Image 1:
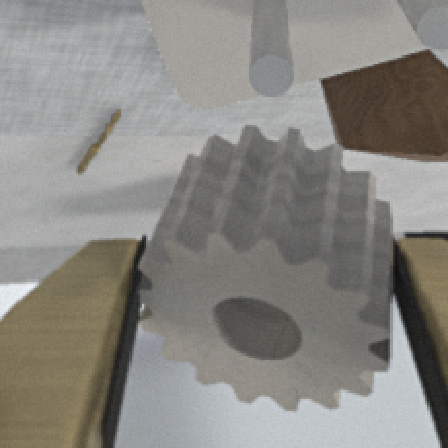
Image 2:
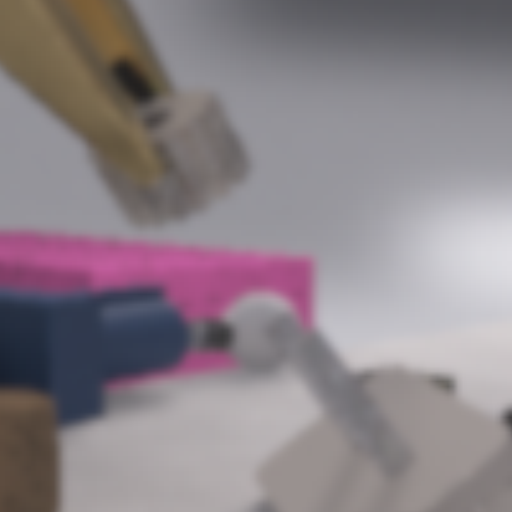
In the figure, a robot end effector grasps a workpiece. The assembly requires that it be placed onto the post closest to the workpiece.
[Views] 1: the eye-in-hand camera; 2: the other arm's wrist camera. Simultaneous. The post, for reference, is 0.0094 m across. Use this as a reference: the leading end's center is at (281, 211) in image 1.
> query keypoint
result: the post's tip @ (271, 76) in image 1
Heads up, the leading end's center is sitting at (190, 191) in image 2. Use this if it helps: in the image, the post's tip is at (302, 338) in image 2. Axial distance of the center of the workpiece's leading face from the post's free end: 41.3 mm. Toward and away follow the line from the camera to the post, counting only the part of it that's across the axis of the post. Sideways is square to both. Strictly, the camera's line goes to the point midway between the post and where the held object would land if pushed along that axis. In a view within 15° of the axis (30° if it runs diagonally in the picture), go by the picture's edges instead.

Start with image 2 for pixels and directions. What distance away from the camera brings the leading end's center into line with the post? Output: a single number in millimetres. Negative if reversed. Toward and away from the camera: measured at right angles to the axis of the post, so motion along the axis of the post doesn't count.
-0.9
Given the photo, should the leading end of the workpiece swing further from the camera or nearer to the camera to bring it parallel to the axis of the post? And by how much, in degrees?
Nearer, 14°
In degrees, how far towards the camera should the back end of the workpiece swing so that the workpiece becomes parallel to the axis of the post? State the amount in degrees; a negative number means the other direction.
-14
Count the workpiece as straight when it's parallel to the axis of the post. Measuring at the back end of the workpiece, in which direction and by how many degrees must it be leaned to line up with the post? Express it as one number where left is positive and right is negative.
+8°
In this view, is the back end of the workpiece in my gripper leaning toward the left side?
No
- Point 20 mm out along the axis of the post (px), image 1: (272, 128)
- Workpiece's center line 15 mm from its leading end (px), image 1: (259, 312)
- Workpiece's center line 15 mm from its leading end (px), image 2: (156, 131)
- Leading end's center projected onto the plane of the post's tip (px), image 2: (302, 337)
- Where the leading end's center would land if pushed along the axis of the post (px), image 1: (275, 76)
